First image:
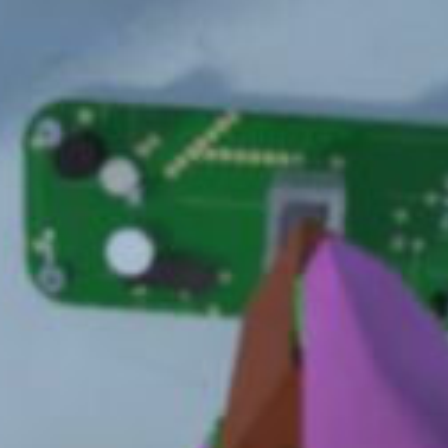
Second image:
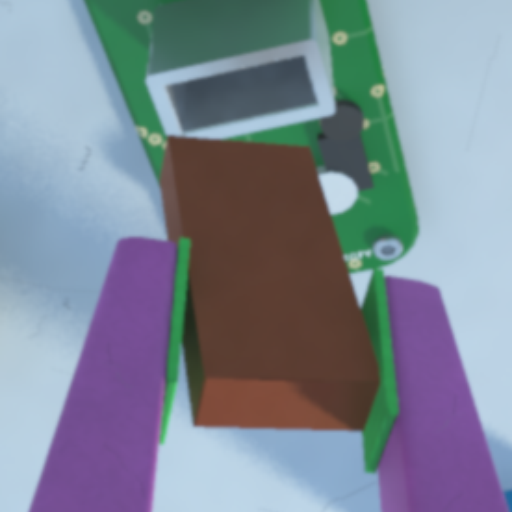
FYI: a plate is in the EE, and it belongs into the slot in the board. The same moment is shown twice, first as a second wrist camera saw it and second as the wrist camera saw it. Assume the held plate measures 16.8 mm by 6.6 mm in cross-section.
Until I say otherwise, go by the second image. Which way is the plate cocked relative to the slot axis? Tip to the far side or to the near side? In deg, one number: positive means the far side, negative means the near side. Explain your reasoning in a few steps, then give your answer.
If it were straight, the plate would be seen about 37° from end-on
It's seen about 35° from end-on
Its rear end leans 37 - 35 = 2° to the near side, so its tip points to the far side
Answer: 2

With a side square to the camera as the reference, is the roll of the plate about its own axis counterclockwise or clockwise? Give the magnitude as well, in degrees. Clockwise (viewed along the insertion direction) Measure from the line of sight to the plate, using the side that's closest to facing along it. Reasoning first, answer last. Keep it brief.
Across its tip, its midline runs from [163, 157] to [303, 168]
Square to the camera, that would run from [164, 178] to [304, 147]
So it's rolled about 20° clockwise
Answer: clockwise, 20 deg

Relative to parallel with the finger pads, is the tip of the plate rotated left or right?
left

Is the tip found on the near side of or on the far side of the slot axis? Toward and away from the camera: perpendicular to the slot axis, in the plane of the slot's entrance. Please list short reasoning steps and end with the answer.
The second image: tip at [234, 163], slot at [241, 95]
The first image: tip at [293, 273], slot at [302, 258]
Let g be the gap along the axis, d the offset away from the second image's camera, and s the offset to the right in the second image
s ≈ -0.7 mm
In the second image it looks 7.9 mm out along the axis: 0.56 g + 0.83 d = 7.9
In the first image it looks -1.1 mm across the axis (right is positive): -0.97 d - 0.25 s = -1.1
Solving: g = 12.2 mm, d = 1.3 mm
Answer: far side

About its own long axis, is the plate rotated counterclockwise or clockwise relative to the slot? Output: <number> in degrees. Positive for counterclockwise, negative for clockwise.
-26

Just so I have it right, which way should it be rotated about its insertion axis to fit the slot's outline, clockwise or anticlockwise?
Anticlockwise

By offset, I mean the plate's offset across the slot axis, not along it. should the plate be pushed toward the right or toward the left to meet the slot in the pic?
toward the right
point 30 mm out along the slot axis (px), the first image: [295, 322]
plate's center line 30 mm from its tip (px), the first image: [282, 387]
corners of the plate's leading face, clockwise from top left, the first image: [302, 213], [344, 236], [285, 329], [244, 309]
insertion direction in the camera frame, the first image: [0.04, -0.28, 0.96]
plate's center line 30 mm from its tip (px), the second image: [272, 335]
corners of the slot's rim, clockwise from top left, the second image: [164, 86], [303, 56], [317, 104], [182, 133]
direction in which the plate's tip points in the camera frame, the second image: [-0.15, -0.60, 0.78]
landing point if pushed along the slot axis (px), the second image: [235, 104]
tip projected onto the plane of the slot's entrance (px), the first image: [296, 251]
